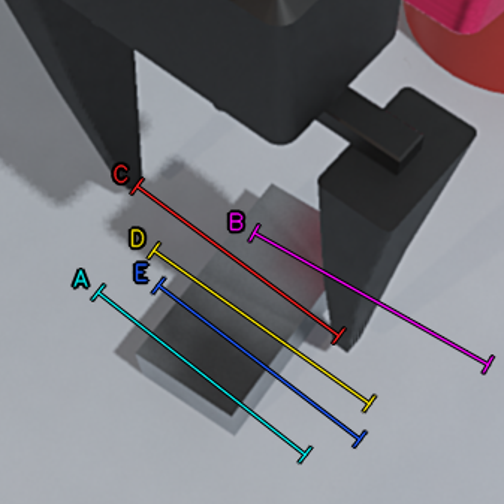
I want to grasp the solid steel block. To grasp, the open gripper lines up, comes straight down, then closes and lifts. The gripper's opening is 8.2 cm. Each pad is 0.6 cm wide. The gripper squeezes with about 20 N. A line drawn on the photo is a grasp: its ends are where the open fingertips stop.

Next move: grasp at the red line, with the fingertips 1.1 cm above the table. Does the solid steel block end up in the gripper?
Yes.
